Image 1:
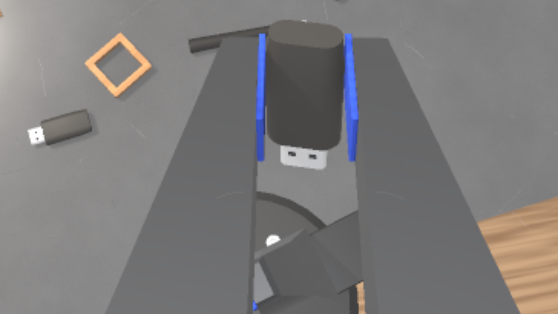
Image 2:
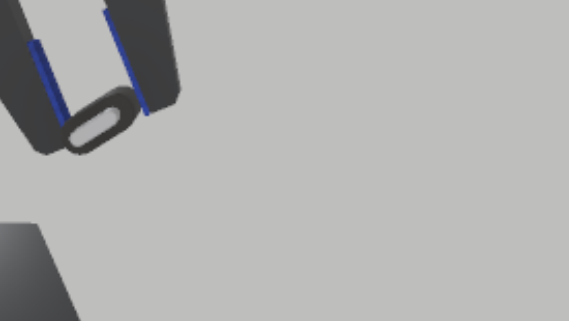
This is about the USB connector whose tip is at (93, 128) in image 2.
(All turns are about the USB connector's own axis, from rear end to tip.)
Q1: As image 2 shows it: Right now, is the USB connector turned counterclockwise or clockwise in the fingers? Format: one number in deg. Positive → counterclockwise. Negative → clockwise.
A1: +10
